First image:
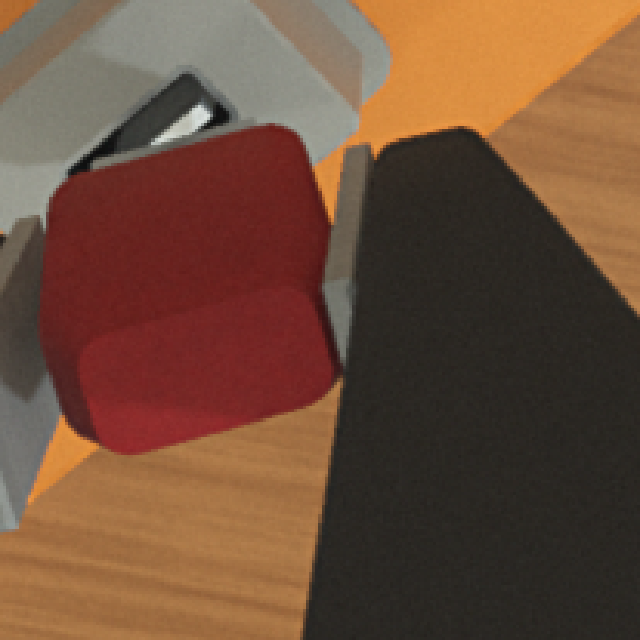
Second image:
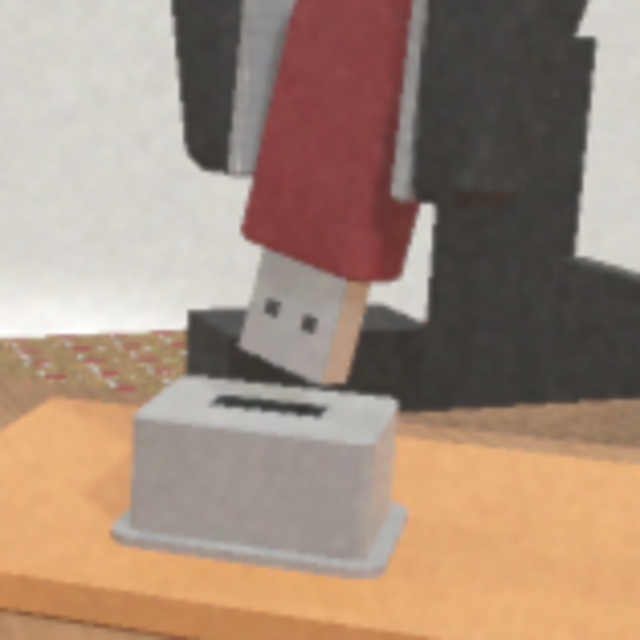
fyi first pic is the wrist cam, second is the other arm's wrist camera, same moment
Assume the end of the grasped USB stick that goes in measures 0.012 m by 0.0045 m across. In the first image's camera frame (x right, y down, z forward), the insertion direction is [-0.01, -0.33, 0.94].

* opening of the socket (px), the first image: (148, 145)
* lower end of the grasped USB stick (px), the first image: (181, 167)
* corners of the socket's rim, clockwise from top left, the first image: (63, 173), (187, 69), (234, 117), (109, 220)
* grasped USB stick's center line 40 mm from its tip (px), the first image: (204, 354)
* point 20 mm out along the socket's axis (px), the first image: (113, 260)
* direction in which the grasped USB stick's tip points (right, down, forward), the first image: [-0.15, -0.20, 0.97]
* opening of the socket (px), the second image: (269, 405)
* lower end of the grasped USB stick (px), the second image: (291, 365)
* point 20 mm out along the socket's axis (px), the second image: (278, 225)
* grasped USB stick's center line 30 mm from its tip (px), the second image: (360, 90)
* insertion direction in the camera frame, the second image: [-0.04, 0.97, 0.23]
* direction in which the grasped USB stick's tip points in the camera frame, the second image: [-0.22, 0.94, 0.26]
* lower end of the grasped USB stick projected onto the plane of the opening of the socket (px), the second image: (288, 412)
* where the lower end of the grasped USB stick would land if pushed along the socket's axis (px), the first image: (188, 139)
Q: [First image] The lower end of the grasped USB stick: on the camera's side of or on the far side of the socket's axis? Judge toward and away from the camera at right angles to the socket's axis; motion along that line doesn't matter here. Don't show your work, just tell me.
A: camera's side
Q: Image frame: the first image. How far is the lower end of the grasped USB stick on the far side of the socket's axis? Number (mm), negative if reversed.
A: -1.3
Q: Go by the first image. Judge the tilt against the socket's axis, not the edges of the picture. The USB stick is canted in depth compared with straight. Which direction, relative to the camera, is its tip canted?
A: Away from the camera
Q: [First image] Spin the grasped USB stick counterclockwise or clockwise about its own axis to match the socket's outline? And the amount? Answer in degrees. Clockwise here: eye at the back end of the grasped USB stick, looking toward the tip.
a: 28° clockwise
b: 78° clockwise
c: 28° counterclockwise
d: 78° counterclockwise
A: c
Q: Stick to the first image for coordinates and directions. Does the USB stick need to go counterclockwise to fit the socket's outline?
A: Yes
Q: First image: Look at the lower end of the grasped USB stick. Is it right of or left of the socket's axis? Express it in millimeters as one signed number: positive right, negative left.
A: +2.7
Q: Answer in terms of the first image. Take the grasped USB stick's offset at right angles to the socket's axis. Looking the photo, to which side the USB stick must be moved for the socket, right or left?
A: Left
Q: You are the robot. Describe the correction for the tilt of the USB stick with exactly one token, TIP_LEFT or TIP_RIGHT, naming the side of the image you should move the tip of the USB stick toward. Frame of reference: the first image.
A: TIP_RIGHT
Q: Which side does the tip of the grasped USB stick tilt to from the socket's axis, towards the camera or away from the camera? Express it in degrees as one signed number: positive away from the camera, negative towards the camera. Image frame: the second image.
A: +2
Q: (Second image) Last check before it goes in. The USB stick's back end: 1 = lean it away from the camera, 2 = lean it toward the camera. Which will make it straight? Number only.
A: 1
